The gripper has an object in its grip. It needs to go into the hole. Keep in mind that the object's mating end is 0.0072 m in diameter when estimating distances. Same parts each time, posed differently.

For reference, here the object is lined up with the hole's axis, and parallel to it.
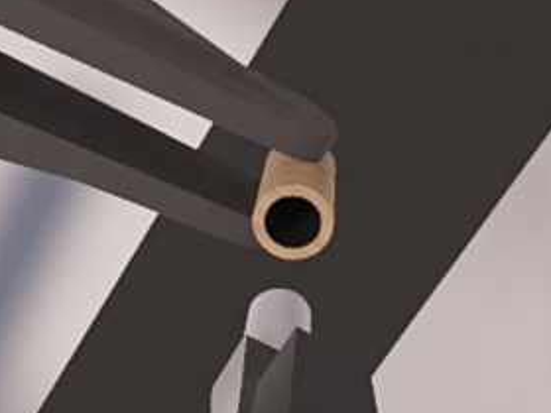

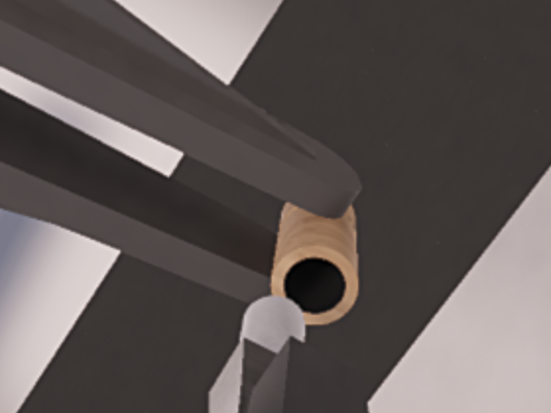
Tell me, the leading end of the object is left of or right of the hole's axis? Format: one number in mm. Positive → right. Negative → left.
-4.6
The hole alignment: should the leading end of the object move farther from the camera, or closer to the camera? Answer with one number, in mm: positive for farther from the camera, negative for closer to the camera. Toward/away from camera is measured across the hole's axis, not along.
2.4
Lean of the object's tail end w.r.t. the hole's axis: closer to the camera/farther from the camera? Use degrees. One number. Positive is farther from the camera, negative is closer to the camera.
-2
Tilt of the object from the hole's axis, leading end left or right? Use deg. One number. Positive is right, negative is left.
-1
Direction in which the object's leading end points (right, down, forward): [-0.02, -0.26, 0.96]
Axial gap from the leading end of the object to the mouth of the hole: 15.5 mm

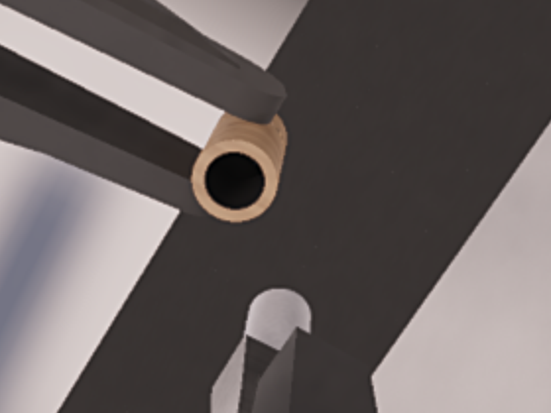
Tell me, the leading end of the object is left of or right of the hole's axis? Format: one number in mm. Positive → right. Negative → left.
9.5
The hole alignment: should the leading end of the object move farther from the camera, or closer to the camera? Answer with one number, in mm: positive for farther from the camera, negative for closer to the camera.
-7.3
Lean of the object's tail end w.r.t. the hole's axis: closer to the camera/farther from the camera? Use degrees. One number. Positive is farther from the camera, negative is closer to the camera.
3
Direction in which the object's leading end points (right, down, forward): [0.01, -0.31, 0.95]
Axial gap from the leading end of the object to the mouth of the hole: 22.0 mm

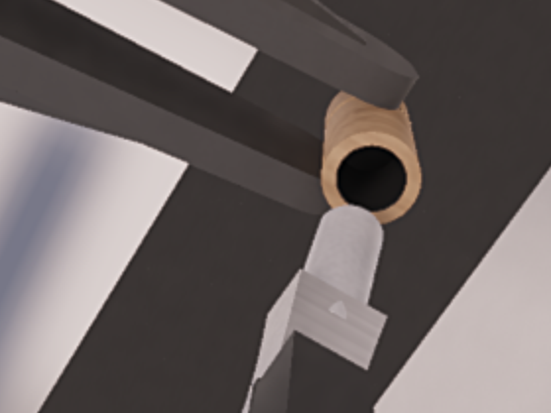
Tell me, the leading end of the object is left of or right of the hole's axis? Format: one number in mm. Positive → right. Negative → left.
-2.5
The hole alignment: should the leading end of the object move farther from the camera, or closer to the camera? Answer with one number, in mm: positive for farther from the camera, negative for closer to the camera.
-3.5
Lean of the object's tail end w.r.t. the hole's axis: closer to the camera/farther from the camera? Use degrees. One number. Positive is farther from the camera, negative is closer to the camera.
13
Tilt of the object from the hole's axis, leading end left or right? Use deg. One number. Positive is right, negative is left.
11
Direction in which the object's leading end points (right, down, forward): [0.19, -0.51, 0.84]
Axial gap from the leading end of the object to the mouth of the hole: 6.8 mm

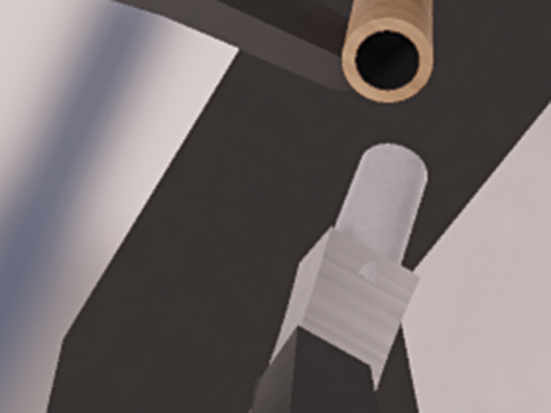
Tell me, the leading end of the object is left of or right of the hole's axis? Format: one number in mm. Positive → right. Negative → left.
1.8
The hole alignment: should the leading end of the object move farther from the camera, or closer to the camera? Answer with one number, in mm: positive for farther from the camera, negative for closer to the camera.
-1.9
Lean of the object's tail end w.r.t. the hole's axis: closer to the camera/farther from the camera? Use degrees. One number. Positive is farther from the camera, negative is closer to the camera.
18
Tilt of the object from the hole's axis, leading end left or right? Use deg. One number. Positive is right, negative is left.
11
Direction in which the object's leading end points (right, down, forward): [0.28, -0.67, 0.69]
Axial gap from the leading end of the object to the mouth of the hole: 25.1 mm

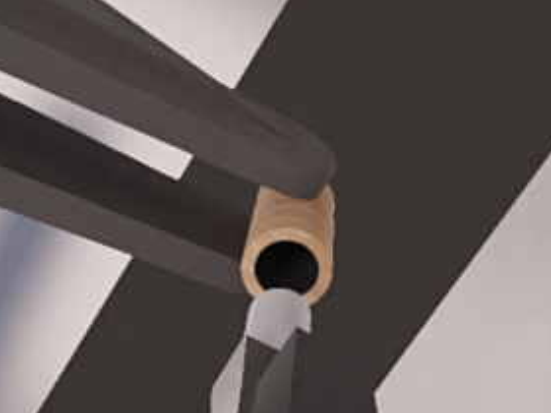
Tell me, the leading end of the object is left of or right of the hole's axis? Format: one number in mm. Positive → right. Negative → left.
0.0
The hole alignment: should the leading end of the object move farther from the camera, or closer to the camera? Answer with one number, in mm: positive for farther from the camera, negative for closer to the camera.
-0.2
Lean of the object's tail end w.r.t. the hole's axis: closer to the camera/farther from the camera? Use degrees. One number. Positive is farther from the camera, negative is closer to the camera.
0
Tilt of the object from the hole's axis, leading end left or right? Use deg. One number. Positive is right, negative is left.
0
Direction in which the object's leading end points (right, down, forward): [0.01, -0.31, 0.95]
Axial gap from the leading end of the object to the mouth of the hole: 11.6 mm

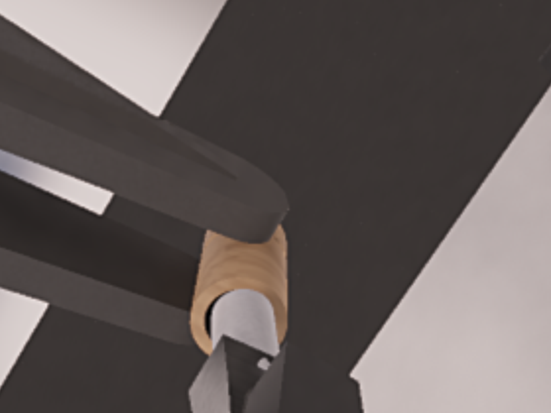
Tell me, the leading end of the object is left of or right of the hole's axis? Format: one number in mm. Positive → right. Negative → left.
0.4
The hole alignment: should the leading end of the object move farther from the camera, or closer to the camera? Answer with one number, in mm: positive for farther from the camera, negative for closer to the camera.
2.4
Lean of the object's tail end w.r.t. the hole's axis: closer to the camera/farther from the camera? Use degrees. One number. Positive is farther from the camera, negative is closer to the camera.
-1
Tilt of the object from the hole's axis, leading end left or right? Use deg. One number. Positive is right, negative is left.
-4
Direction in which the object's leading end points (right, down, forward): [-0.13, -0.29, 0.95]
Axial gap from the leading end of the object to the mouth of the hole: 2.9 mm

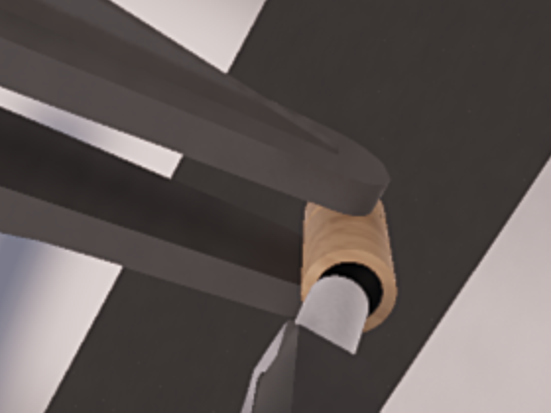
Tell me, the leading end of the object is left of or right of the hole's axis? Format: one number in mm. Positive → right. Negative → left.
-1.4
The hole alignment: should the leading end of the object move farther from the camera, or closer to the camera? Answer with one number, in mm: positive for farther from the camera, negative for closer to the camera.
2.2
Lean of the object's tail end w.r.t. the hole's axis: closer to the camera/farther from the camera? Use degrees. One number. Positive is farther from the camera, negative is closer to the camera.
-1
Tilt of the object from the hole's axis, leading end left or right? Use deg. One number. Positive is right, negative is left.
12
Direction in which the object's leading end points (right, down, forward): [0.19, -0.31, 0.93]
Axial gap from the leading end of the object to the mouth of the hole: 6.6 mm
